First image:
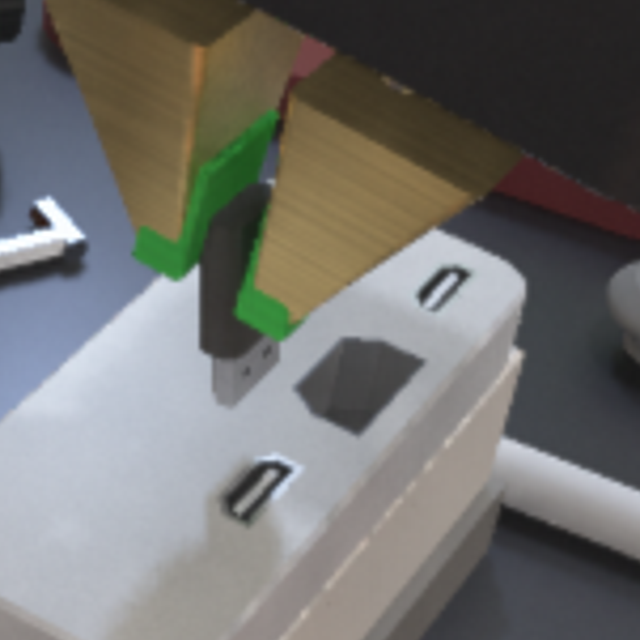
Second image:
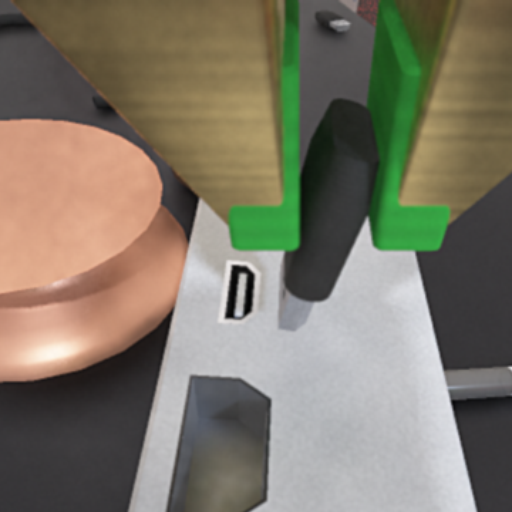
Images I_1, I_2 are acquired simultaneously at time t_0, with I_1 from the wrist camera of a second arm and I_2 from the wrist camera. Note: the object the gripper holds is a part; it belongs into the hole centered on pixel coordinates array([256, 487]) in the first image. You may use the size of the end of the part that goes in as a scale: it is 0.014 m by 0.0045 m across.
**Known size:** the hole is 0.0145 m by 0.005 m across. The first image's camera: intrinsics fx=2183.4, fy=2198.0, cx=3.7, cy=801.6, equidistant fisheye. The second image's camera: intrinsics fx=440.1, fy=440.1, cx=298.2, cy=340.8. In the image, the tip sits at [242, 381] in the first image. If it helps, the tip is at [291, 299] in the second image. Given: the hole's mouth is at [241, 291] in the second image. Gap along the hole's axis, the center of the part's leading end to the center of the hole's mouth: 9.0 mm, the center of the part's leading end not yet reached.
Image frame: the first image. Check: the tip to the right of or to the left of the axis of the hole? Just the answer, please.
left
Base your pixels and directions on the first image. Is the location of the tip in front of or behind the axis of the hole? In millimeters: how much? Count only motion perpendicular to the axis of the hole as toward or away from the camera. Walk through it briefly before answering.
The first image: tip at [242, 381], hole at [256, 487]
The second image: tip at [291, 299], hole at [241, 291]
Let g be the gap along the axis, d the offset away from the first image's camera, and s the offset to the right in the first image
s ≈ -4.7 mm
In the first image it looks 14.7 mm out along the axis: 0.75 g + 0.66 d + 0.01 s = 14.7
In the second image it looks -1.0 mm out along the axis: 0.69 g - 0.69 d - 0.24 s = -1.0
Solving: g = 9.0 mm, d = 12.1 mm
So: 12.1 mm behind
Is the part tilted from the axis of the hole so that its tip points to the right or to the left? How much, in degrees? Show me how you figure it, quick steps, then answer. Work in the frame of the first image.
Tip at [242, 381]
20 mm back along its center line: [244, 264]
If it were straight, that would be at [262, 271]
The difference has a component of 18.5 px to the left
At about 7.18 px/mm, that's 18.5 / 7.18 = 2.6 mm
Its top leans asin(2.6 / 20) = 7° that way, so its tip points to the right
So: 7° right
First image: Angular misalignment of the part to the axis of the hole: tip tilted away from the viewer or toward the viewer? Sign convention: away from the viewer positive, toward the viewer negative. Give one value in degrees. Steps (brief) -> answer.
If it were straight, the part would be seen about 52° from end-on
It's seen about 55° from end-on
Its top leans 55 - 52 = 3° away from the viewer, so its tip points toward the viewer
So: -3
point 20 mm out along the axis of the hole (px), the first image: [277, 379]
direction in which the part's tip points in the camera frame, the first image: [0.05, 0.70, 0.71]
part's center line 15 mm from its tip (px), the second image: [317, 228]
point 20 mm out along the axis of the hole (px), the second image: [242, 203]
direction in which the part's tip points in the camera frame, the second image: [-0.25, 0.58, 0.77]
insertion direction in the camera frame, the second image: [-0.12, 0.60, 0.79]
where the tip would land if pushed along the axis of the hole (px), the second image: [286, 332]
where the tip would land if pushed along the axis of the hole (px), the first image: [234, 428]
